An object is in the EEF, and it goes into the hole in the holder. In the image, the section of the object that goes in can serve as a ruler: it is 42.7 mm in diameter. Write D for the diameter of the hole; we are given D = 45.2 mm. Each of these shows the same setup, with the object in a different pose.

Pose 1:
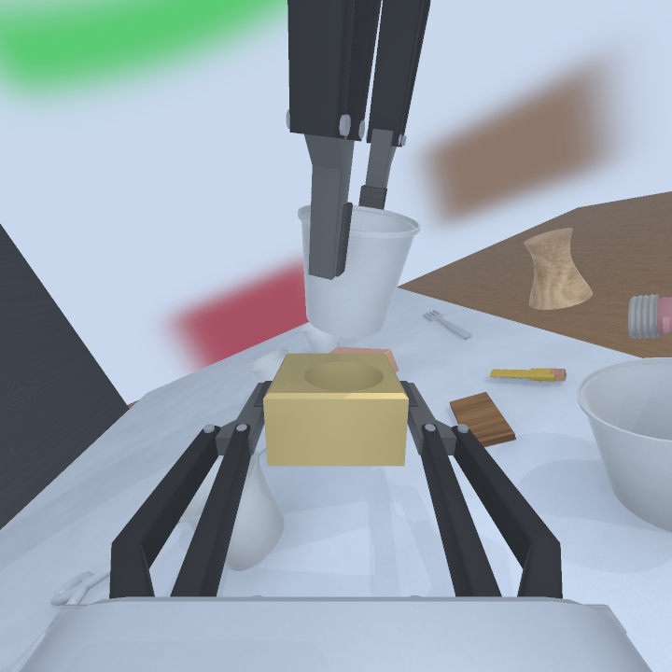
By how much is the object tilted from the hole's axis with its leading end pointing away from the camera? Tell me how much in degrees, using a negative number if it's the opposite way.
+18
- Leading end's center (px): [345, 316]
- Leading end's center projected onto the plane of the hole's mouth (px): [345, 374]
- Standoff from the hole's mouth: 0.034 m

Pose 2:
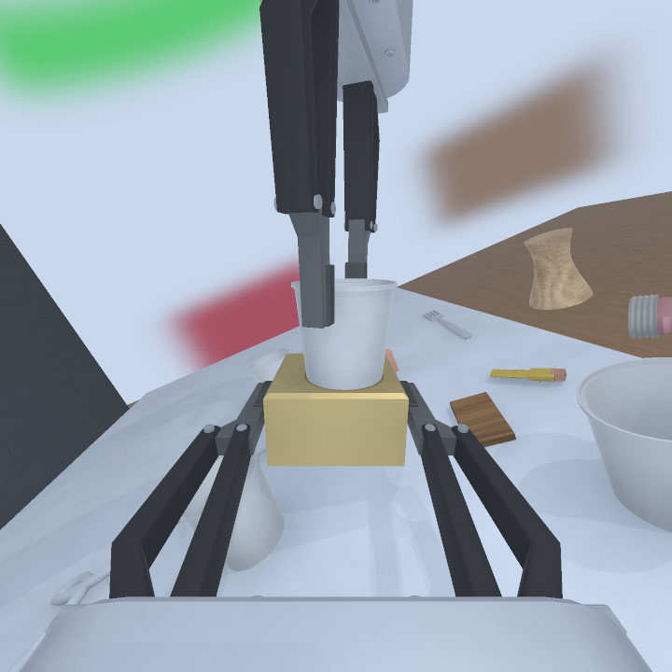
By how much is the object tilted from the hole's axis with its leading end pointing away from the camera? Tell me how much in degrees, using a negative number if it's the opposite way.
0
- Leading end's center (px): [344, 374]
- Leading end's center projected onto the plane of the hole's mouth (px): [344, 374]
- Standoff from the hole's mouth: 0.000 m

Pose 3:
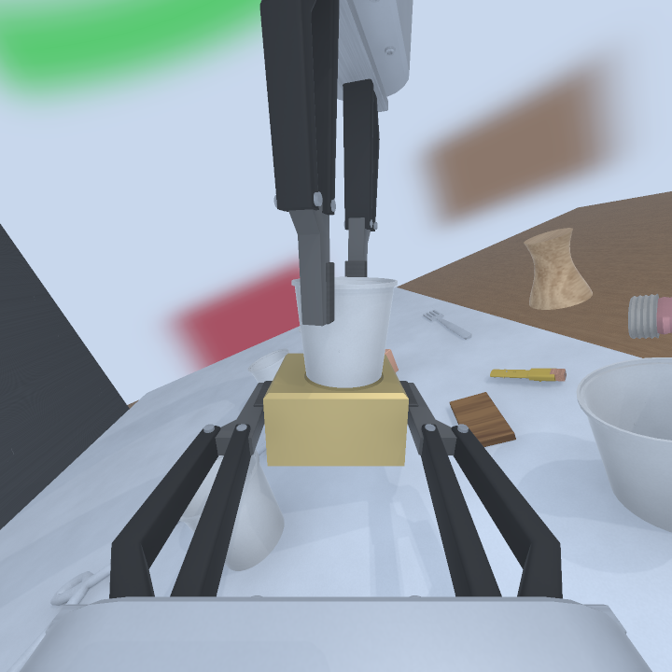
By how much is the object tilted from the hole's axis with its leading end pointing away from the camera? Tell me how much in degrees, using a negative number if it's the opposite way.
0
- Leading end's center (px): [343, 372]
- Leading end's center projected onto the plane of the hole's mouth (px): [343, 374]
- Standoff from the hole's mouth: 0.001 m

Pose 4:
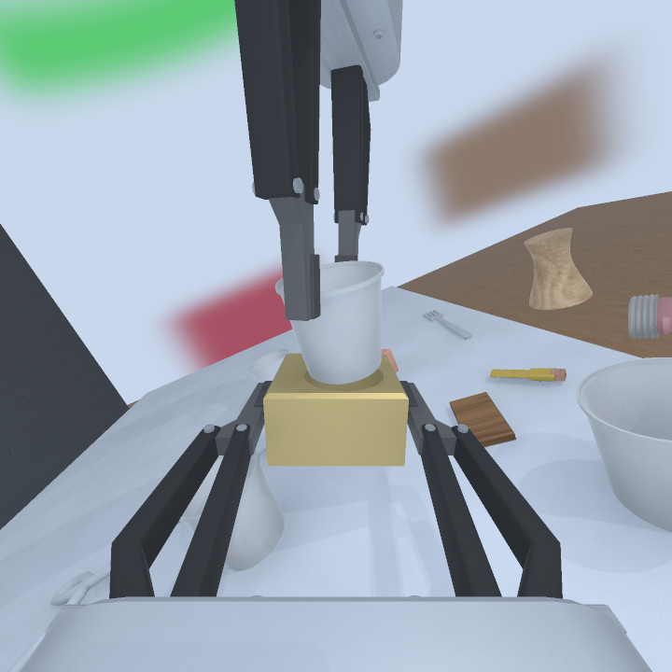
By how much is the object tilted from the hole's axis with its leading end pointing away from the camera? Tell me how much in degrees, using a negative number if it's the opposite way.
+11
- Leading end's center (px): [344, 362]
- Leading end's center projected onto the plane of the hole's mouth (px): [344, 372]
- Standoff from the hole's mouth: 0.006 m

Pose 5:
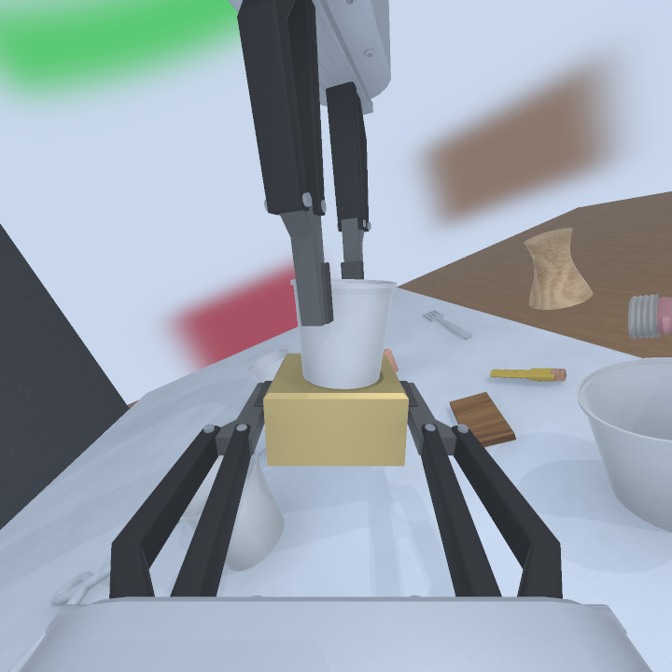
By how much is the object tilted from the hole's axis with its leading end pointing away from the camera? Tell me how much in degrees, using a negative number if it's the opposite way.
-2
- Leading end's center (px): [341, 374]
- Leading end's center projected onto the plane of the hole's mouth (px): [341, 375]
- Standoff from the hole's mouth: 0.001 m

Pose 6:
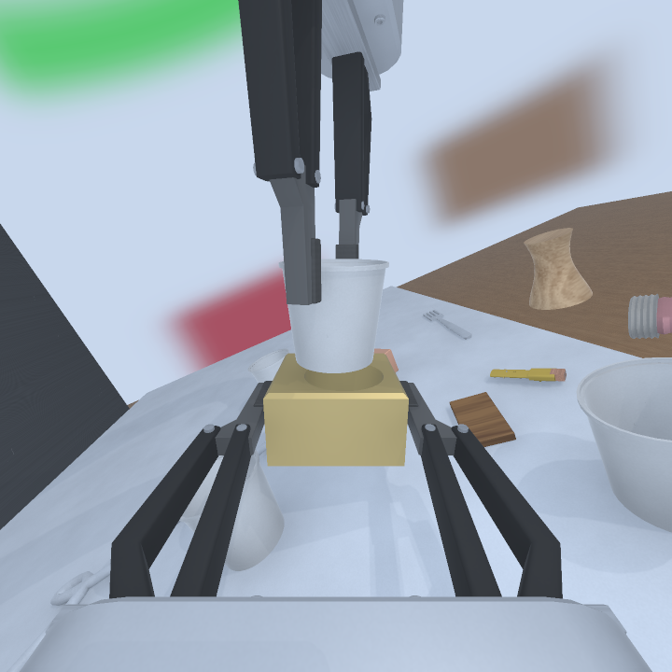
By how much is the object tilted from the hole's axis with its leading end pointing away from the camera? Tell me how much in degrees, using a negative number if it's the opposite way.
+3
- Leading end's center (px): [334, 357]
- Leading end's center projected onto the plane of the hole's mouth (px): [334, 375]
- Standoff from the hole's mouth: 0.011 m

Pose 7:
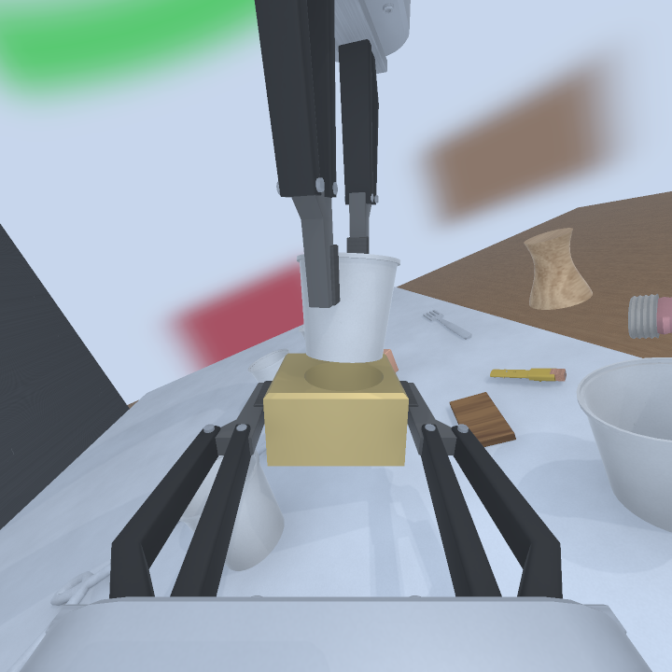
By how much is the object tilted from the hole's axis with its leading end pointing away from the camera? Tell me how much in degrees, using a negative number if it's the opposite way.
-7
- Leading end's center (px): [344, 354]
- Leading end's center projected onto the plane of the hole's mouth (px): [343, 374]
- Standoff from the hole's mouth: 0.012 m
